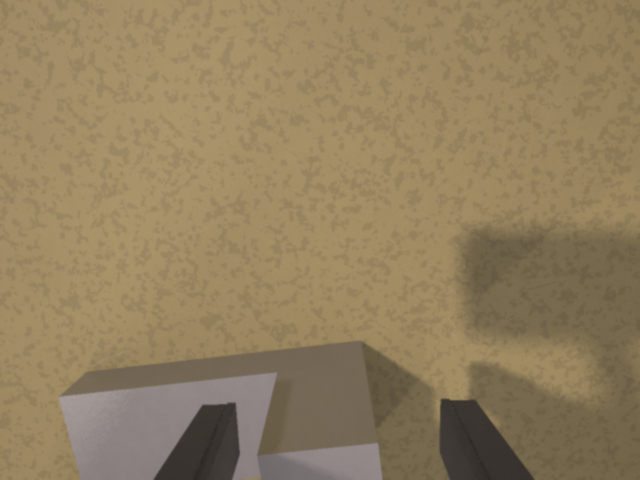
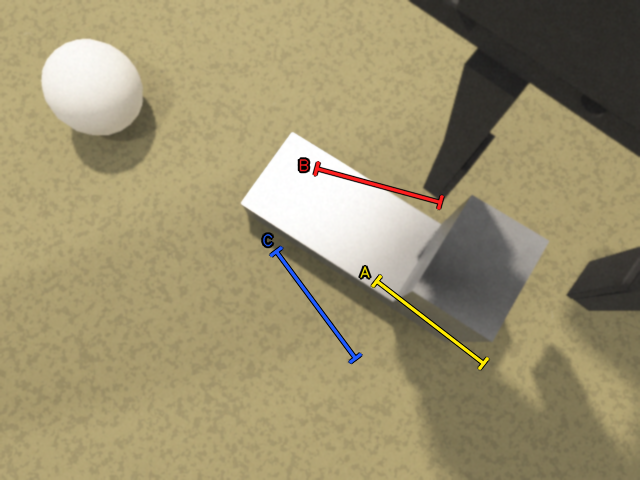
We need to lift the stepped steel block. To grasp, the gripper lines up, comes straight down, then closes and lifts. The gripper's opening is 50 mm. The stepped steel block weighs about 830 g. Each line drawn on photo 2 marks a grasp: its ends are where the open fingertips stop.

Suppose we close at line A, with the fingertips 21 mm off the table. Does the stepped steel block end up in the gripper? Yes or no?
Yes

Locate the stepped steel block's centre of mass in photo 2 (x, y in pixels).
(401, 249)
